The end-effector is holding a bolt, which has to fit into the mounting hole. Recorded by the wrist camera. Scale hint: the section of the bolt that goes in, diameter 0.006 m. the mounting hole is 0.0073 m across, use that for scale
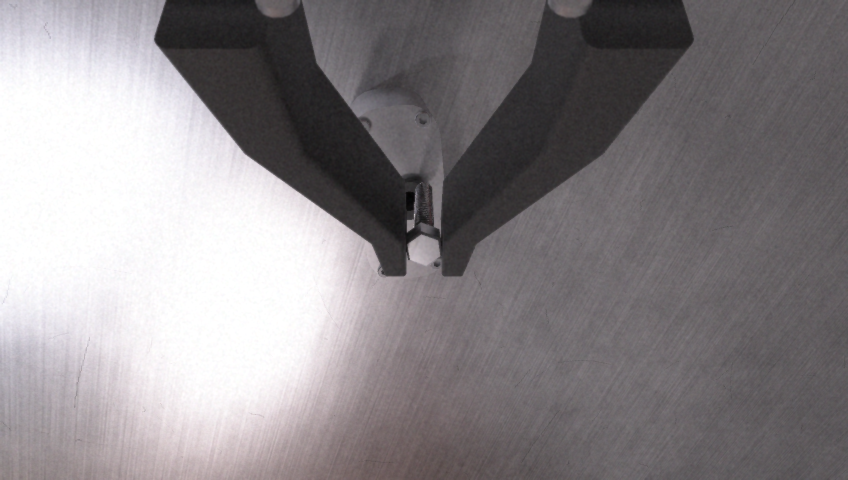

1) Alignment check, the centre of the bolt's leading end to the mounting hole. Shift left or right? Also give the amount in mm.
left, 6 mm
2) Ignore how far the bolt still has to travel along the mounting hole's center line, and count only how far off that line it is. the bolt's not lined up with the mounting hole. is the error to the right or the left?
to the right
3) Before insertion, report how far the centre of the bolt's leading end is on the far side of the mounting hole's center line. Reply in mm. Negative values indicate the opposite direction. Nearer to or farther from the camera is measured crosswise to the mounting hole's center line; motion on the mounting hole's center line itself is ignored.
-3
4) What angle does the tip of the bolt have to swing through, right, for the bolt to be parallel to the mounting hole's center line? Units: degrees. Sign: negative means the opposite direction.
-7
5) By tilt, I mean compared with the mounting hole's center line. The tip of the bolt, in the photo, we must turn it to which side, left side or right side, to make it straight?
left
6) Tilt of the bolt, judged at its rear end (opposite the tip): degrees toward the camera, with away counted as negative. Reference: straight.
3°
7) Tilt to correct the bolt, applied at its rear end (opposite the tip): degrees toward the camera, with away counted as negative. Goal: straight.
-3°
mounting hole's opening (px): (409, 201)
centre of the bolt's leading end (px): (423, 190)
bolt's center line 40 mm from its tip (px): (423, 244)
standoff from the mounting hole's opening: 2 mm
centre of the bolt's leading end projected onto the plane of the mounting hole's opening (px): (423, 187)
